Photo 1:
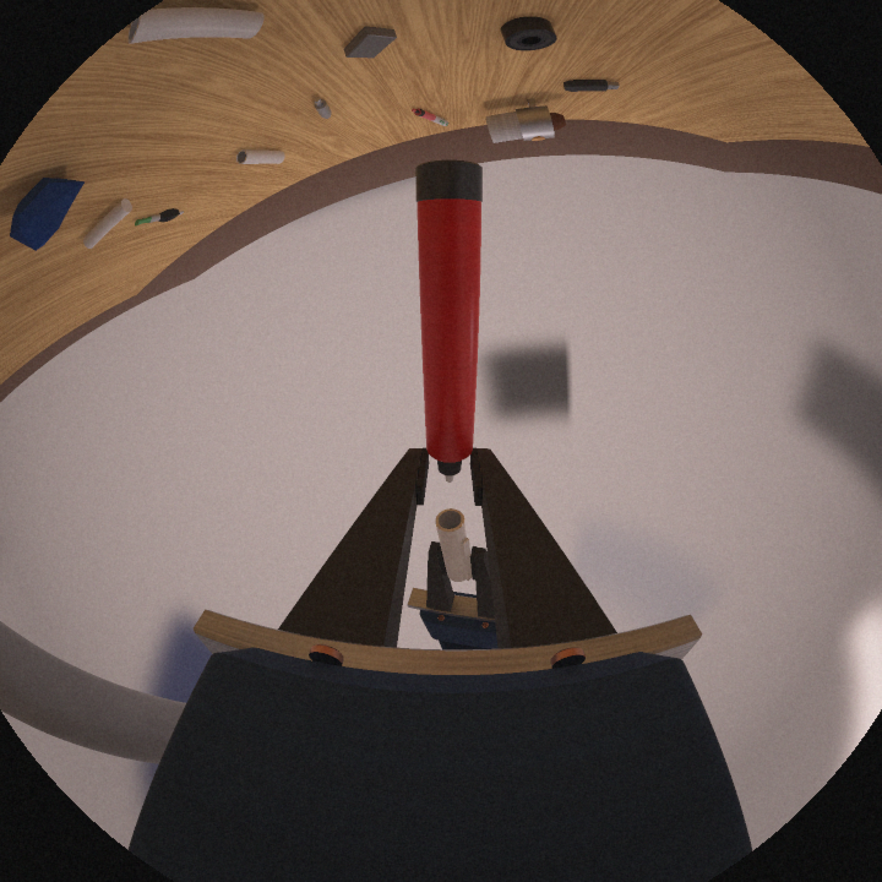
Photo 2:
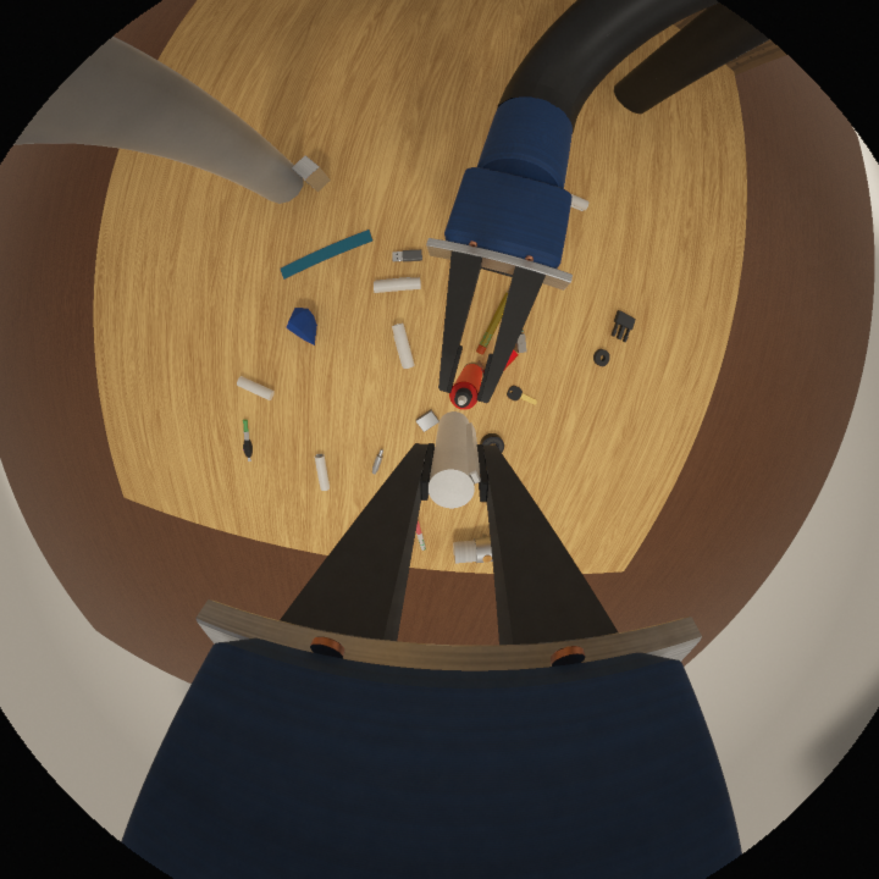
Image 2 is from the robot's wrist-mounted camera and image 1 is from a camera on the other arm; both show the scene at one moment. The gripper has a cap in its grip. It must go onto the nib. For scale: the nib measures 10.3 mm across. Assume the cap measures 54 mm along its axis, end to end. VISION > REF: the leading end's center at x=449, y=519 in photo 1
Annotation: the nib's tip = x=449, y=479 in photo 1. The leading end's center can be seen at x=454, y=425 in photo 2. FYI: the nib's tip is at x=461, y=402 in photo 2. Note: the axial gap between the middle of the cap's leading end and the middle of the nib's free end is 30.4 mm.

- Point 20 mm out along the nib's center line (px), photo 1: x=449, y=511
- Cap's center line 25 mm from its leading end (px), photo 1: x=454, y=546
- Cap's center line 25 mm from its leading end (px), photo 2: x=453, y=449
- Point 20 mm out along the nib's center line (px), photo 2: x=457, y=412
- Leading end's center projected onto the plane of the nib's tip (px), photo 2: x=460, y=408
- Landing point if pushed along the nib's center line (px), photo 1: x=450, y=474
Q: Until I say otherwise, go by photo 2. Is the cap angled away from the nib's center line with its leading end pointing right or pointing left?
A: Left
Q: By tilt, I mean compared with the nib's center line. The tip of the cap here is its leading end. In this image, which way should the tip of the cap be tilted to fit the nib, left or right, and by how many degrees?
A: Right, 6 degrees
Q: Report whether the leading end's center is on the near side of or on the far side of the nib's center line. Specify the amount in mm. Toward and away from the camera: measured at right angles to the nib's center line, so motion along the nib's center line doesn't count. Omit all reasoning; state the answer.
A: Far side, 3.4 mm
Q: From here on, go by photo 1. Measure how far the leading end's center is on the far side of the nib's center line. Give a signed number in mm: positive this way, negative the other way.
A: 3.4
